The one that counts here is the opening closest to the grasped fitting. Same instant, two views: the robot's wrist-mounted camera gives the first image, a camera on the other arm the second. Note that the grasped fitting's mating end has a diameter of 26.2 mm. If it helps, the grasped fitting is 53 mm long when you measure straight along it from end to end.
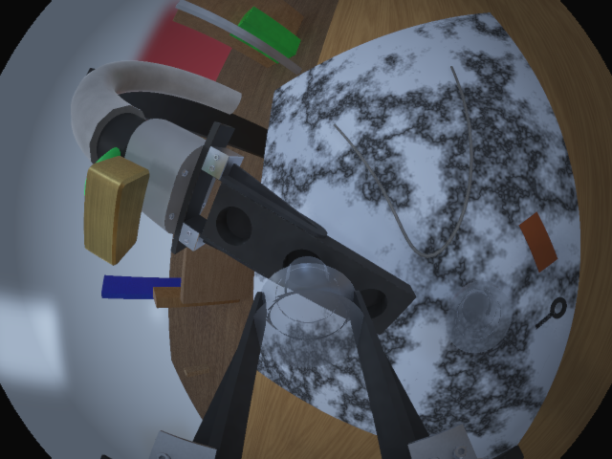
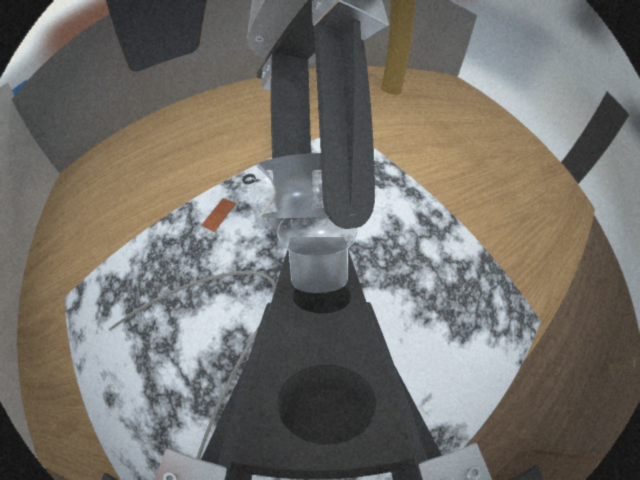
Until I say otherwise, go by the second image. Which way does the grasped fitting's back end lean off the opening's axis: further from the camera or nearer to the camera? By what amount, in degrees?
8° further
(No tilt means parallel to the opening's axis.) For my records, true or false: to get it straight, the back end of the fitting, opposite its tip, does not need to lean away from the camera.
True
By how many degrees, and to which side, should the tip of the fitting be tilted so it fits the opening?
3° to the left
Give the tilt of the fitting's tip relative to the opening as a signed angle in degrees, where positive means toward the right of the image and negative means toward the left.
+3°
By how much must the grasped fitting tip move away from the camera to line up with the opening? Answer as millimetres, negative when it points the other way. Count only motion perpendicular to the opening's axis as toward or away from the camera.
-4
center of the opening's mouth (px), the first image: [302, 268]
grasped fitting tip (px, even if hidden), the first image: [307, 273]
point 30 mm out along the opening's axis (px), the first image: [294, 293]
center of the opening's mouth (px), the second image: [322, 295]
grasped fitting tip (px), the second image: [319, 281]
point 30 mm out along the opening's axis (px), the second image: [322, 233]
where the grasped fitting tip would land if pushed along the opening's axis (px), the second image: [319, 290]
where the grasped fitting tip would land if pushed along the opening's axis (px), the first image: [308, 270]
